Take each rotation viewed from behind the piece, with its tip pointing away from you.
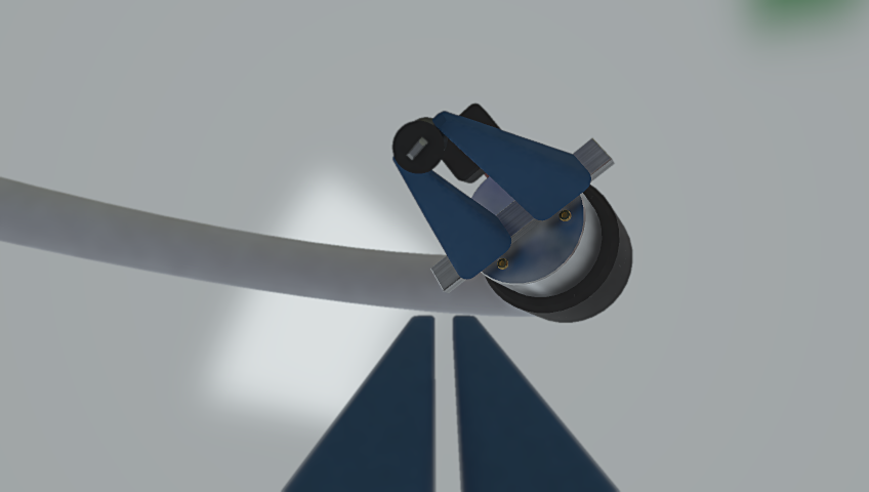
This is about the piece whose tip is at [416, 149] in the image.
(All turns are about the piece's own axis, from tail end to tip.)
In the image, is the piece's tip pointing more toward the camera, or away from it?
toward
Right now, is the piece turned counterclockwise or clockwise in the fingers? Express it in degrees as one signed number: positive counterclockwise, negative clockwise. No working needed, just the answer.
-7
